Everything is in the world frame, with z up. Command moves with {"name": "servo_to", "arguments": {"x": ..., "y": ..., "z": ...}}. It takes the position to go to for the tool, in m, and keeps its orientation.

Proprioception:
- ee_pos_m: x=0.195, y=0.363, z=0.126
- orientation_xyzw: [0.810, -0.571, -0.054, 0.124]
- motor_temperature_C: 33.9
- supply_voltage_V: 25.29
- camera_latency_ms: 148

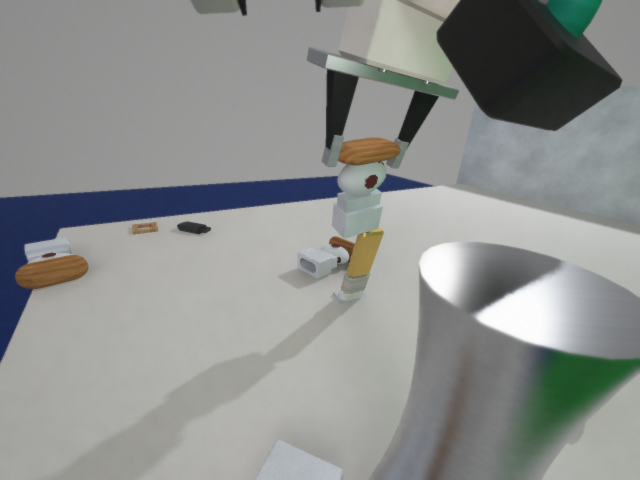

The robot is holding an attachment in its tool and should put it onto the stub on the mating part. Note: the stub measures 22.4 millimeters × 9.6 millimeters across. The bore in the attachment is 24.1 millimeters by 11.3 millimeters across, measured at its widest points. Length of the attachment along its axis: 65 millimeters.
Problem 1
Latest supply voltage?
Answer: 25.29 V
